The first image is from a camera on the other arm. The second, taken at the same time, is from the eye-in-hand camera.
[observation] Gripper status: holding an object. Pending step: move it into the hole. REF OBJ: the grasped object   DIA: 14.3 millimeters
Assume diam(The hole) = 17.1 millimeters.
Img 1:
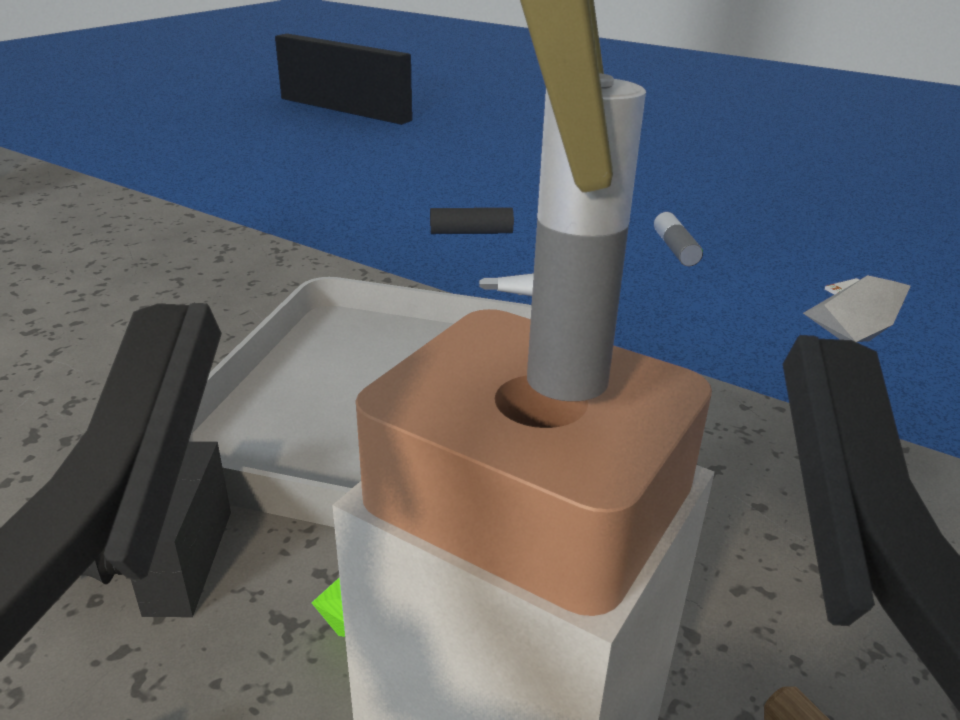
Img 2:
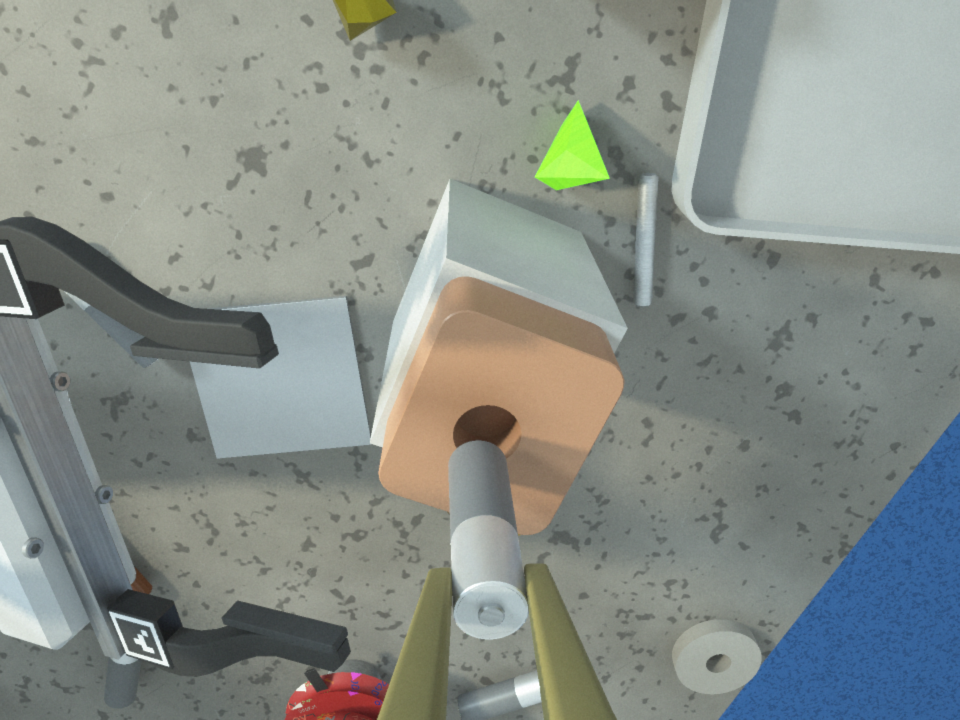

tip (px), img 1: (567, 380)
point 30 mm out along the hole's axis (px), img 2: (491, 507)
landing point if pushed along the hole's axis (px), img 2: (476, 450)

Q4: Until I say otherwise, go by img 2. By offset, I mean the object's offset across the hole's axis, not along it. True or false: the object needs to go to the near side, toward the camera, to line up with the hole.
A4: True

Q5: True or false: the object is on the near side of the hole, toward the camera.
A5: False
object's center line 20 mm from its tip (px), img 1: (577, 276)
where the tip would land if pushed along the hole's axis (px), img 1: (564, 410)

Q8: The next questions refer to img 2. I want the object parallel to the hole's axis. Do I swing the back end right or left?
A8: left
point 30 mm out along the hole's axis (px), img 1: (552, 248)
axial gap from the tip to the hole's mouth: 6.4 mm
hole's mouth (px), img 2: (487, 435)
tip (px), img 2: (477, 464)
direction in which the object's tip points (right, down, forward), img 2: [-0.05, -0.43, 0.90]
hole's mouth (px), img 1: (541, 400)
